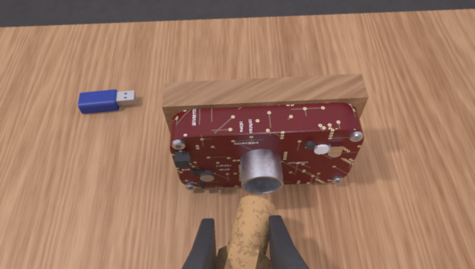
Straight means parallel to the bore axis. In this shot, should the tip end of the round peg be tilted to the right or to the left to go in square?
It should be tilted to the left.

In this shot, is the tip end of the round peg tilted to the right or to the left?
It's tilted to the right.

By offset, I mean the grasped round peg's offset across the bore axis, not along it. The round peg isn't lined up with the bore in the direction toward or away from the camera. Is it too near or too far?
Too far

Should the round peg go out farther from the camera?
No

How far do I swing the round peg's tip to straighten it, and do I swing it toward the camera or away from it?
5°, toward the camera

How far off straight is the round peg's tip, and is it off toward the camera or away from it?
5°, away from the camera

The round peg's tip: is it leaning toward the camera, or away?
away

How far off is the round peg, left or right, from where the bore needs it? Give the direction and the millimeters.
2.7 mm left

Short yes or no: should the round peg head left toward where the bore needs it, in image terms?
No
